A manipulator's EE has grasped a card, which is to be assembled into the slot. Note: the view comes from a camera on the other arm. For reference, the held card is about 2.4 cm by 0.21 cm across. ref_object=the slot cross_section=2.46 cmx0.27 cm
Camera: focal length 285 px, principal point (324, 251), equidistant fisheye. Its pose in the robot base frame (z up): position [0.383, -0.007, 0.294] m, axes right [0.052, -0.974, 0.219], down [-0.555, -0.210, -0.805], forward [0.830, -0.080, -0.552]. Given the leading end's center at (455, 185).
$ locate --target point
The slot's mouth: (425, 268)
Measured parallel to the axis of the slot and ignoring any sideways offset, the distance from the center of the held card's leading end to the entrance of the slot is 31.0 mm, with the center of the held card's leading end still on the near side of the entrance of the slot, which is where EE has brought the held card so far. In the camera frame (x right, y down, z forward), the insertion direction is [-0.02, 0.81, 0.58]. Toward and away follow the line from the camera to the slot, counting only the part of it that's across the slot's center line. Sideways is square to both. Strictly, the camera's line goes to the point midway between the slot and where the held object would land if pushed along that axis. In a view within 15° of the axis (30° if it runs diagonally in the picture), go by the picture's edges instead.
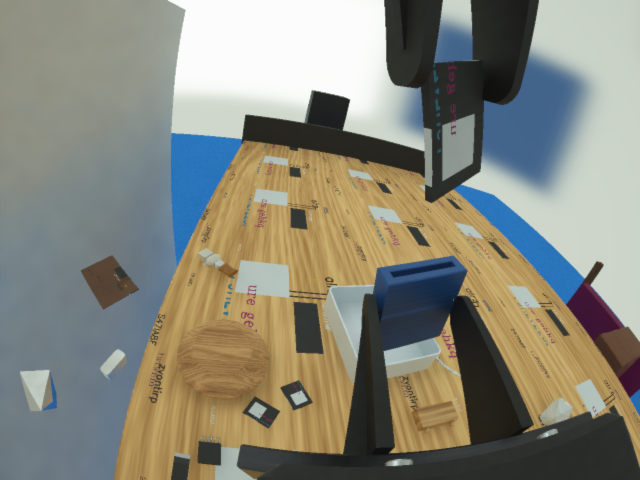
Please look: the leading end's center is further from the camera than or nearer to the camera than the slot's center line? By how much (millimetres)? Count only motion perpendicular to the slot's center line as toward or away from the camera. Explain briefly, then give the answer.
Leading end at (455, 185), slot at (425, 268)
Gap along the axis ≈ 31.0 mm
Pushed straight in, it lands at (431, 275)
Its miss has a component of 5.0 px nearer to the camera
Scale that way ≈ 1.83 px/mm
Offset = 5.0 / 1.83 = 2.7 mm
So: 2.7 mm nearer
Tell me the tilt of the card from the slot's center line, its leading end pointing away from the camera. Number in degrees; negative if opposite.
10
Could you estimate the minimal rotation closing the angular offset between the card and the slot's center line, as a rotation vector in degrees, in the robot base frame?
[12, 5, -1]
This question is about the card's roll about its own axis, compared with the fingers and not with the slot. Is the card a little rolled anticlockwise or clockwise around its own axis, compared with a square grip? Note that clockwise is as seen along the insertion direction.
anticlockwise
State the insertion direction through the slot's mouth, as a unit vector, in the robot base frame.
[0.03, -0.20, -0.98]
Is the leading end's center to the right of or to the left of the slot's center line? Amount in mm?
2.7 mm right
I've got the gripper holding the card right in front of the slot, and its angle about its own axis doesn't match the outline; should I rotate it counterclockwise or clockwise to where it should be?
Rotate it 20° clockwise.
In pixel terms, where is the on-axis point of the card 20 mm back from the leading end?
(457, 111)
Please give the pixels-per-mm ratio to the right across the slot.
3.0
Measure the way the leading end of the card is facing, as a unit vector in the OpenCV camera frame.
[0.19, 0.75, 0.64]
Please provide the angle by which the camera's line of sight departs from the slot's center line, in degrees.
54
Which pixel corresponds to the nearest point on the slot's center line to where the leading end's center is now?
(446, 179)
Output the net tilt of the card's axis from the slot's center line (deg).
13
